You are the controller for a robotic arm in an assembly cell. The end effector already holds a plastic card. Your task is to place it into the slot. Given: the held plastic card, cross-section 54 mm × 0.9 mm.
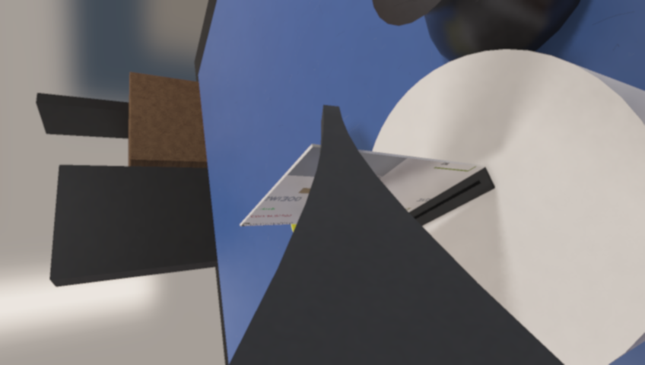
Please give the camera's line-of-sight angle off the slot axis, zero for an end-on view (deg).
41
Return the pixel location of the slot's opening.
[435, 206]
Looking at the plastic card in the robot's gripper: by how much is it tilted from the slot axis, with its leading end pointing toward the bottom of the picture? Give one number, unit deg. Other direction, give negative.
+2
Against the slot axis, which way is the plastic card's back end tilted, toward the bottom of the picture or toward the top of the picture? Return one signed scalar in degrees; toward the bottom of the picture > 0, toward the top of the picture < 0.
-2
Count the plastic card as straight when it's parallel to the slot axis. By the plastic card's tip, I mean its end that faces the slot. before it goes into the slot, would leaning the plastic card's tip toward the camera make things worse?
no
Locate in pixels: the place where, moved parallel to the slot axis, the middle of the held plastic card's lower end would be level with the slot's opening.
[446, 195]
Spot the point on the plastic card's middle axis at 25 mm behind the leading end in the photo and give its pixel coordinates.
[398, 195]
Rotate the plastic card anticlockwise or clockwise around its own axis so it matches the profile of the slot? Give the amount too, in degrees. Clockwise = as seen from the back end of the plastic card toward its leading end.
2 degrees clockwise
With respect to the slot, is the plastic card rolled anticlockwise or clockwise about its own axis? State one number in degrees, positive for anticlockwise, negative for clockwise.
+2
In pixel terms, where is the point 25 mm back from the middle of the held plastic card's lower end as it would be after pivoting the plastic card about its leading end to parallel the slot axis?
[395, 196]
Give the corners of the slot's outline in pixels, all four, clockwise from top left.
[400, 223], [477, 180], [478, 183], [401, 226]
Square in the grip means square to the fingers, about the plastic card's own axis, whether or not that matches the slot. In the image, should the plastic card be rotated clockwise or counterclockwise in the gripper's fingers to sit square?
counterclockwise
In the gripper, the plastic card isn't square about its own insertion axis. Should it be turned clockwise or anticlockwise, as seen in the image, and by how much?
anticlockwise, 28°
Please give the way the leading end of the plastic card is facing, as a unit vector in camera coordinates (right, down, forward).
[0.81, 0.04, 0.58]
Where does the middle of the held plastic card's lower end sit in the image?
[434, 195]
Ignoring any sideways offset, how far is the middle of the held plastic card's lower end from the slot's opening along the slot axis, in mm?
8 mm
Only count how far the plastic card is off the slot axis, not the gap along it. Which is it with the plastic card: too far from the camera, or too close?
Too close to the camera, 7 mm.
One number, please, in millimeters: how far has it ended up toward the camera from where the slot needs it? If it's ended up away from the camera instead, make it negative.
+7 mm
